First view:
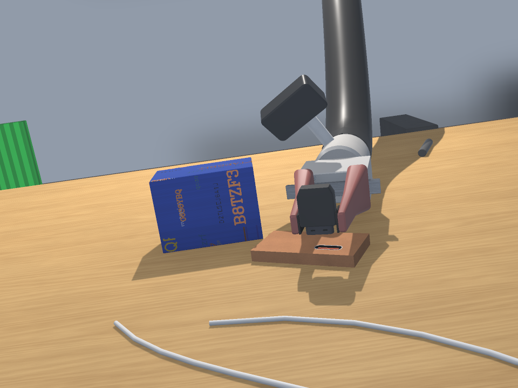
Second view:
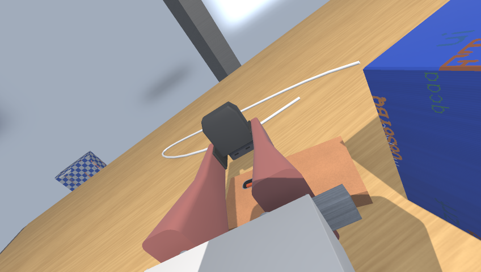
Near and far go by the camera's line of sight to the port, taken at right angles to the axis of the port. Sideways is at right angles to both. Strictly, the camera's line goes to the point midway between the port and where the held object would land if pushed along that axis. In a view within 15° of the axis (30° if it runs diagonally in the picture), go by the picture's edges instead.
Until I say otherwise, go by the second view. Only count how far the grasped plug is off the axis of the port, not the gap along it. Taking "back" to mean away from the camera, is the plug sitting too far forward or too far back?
too far back

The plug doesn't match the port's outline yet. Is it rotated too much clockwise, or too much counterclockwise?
It's rotated too much counterclockwise.

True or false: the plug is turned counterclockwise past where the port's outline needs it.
True

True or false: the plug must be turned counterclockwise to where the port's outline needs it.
False

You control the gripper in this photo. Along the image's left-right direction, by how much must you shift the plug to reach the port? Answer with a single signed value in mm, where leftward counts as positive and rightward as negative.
+6 mm

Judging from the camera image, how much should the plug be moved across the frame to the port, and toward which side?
6 mm toward the left

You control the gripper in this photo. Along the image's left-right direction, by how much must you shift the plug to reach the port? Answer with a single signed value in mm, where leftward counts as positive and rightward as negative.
+6 mm
